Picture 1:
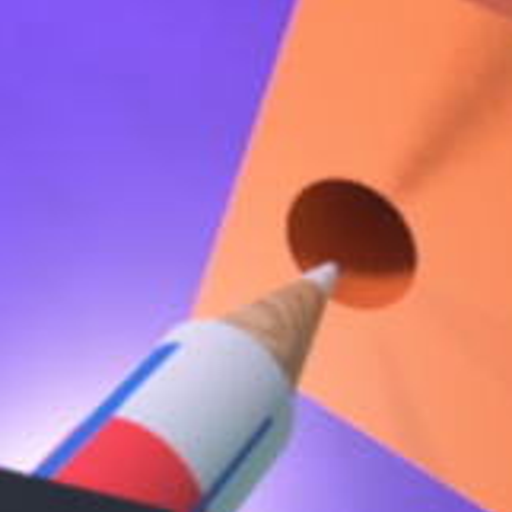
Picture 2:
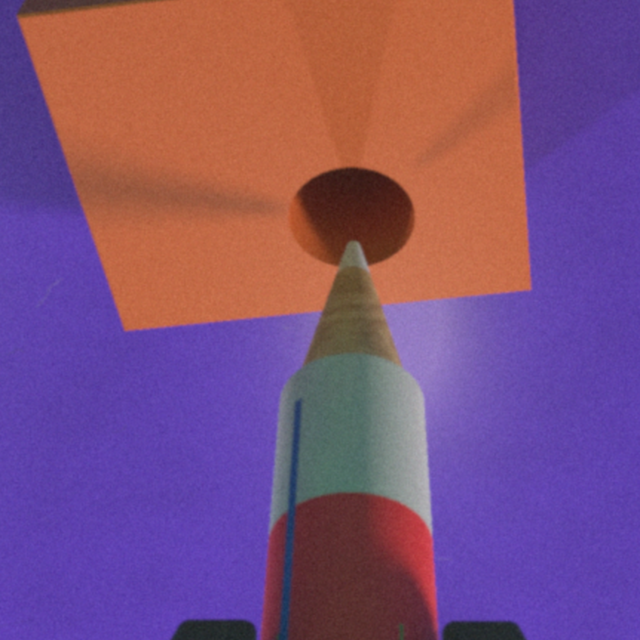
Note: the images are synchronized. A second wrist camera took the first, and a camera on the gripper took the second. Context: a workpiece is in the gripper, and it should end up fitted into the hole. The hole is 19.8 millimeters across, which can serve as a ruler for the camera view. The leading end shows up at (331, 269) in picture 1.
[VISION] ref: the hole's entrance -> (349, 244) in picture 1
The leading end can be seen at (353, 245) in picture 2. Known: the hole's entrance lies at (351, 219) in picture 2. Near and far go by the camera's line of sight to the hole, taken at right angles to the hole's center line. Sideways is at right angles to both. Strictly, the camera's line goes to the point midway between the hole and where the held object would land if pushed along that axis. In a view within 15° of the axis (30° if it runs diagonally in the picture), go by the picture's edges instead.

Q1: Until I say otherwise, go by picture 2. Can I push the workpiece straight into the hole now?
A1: Yes. It's lined up and straight, so guide it straight in.
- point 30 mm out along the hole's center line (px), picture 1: (257, 349)
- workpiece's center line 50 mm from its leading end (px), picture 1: (149, 477)
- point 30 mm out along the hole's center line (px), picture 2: (350, 354)
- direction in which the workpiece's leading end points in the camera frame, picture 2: [0.00, -0.57, 0.82]
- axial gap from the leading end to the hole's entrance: 7.1 mm
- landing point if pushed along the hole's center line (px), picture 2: (353, 217)
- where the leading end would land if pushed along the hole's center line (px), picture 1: (350, 247)
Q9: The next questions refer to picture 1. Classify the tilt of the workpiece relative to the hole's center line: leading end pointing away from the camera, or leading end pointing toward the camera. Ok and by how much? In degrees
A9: 0°
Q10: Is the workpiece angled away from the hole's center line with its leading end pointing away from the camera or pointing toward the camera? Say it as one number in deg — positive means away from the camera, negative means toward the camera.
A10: 0
